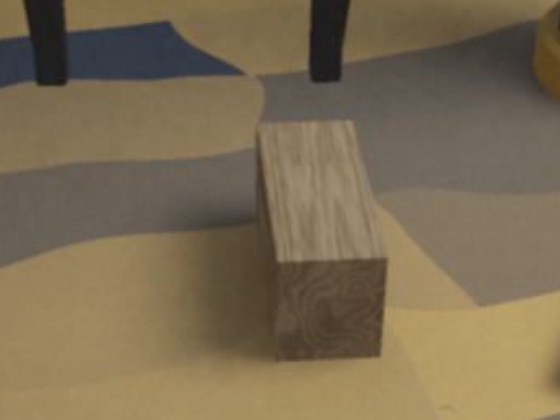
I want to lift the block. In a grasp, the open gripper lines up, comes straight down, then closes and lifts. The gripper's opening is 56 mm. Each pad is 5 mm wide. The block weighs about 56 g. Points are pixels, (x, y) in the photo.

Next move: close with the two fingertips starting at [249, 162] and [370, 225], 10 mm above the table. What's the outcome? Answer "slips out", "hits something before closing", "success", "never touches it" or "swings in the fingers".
slips out
